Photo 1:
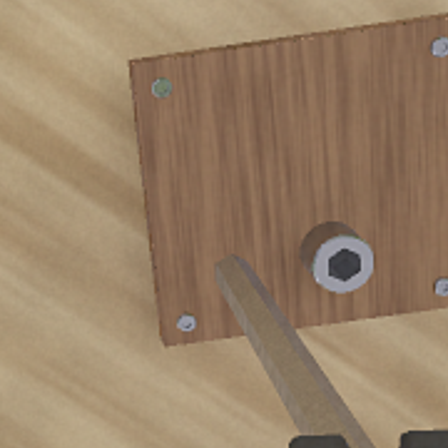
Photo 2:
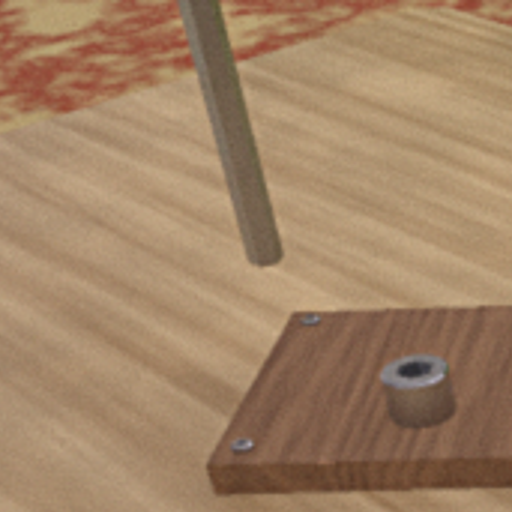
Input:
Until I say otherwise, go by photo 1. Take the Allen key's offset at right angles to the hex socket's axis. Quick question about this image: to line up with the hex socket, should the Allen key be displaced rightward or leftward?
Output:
It should be displaced rightward.
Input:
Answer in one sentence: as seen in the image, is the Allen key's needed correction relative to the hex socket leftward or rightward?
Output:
Its needed correction is rightward.
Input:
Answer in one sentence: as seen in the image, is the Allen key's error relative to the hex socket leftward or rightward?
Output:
Its error is leftward.
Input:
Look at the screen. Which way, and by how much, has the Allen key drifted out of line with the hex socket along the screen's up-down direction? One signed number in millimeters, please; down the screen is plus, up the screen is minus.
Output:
-6.1 mm
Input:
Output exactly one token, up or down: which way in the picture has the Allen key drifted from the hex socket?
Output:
up
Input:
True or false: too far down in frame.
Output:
False
